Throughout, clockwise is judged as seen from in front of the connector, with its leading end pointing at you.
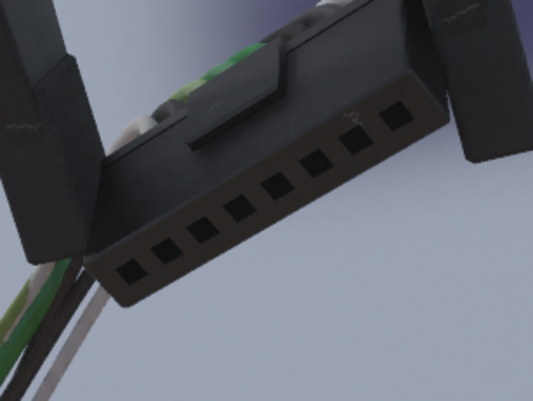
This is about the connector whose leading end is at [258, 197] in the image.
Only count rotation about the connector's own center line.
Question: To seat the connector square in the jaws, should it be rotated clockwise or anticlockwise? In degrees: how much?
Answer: 19.2 degrees clockwise
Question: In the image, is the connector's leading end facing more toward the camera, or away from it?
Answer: toward
